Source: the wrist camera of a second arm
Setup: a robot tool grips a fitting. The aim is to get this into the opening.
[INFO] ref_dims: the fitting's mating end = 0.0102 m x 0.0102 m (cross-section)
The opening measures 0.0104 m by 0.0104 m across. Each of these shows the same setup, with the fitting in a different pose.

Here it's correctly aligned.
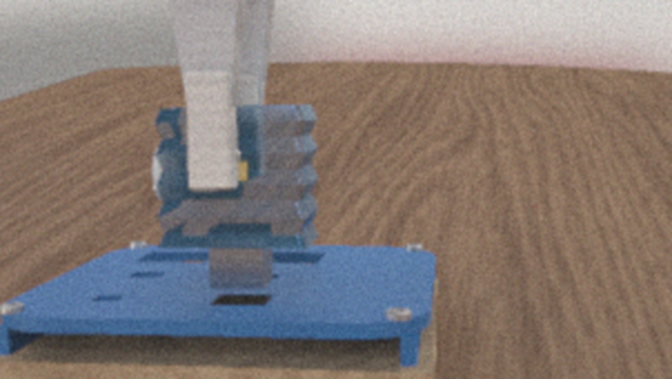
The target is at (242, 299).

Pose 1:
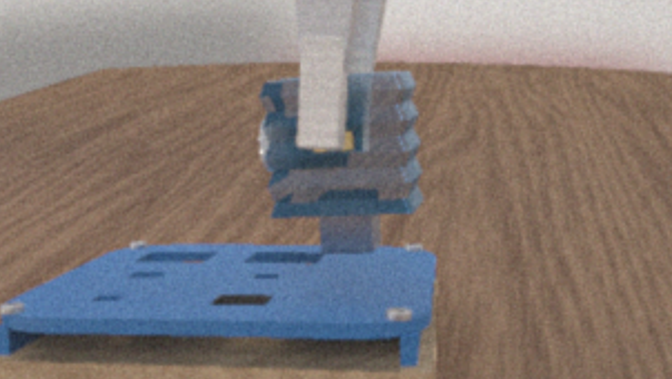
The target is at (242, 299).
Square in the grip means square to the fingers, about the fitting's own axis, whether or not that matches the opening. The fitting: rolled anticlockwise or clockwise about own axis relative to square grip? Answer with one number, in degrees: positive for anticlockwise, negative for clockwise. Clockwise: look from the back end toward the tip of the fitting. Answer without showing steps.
0
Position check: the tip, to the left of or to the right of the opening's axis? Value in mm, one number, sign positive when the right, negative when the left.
+21.4
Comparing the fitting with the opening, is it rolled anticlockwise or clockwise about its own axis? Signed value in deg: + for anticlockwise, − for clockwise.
-5

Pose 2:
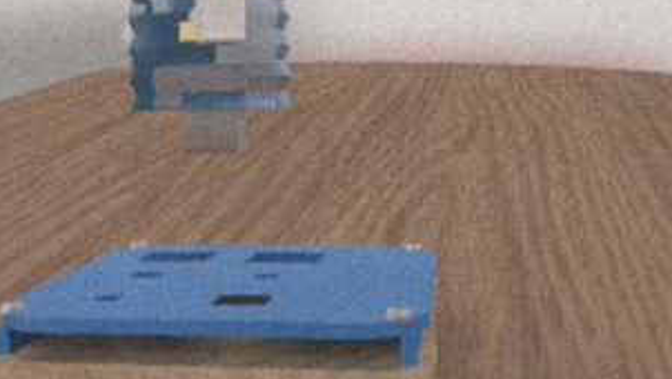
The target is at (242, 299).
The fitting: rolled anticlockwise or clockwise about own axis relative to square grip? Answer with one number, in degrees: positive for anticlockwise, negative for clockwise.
-22
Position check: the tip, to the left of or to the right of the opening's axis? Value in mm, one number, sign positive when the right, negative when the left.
-4.3
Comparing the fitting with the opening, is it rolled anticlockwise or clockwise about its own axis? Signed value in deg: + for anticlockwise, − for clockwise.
+2

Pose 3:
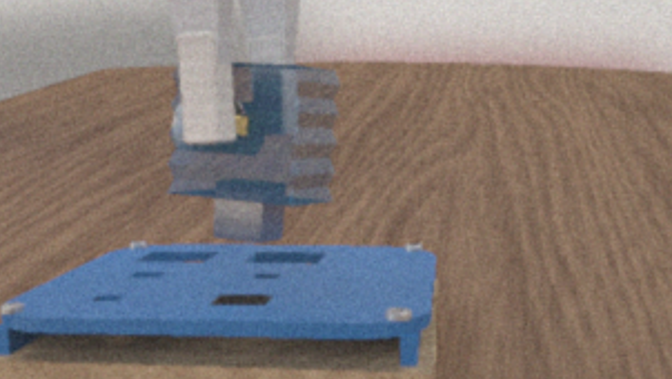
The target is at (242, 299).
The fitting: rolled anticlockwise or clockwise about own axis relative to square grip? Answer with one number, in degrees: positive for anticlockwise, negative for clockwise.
0
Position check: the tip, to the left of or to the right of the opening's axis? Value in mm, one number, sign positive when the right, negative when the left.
+1.4
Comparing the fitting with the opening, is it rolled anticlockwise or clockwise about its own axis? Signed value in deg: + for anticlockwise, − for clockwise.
-16

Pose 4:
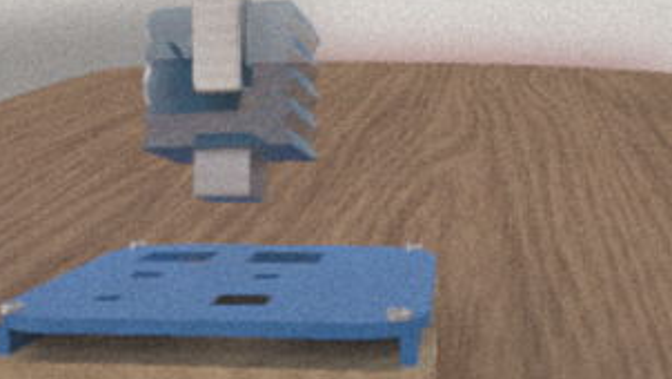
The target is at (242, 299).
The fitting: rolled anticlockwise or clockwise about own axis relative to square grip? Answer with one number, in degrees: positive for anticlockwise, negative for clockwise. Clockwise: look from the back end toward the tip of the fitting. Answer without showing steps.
-15
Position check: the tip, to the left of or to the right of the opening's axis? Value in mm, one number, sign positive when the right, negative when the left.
-1.8
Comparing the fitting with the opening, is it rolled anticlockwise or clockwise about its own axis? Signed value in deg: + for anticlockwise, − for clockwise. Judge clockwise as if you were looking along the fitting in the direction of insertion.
-7

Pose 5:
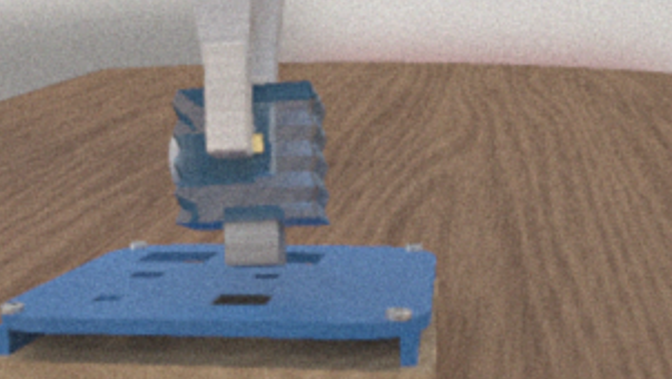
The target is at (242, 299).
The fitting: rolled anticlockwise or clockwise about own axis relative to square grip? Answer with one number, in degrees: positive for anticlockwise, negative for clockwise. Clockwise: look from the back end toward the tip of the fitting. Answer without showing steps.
0
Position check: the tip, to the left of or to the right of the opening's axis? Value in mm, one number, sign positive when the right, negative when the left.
+2.9
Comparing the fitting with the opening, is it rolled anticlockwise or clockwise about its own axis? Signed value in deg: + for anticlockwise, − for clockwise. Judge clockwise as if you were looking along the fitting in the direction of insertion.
+1
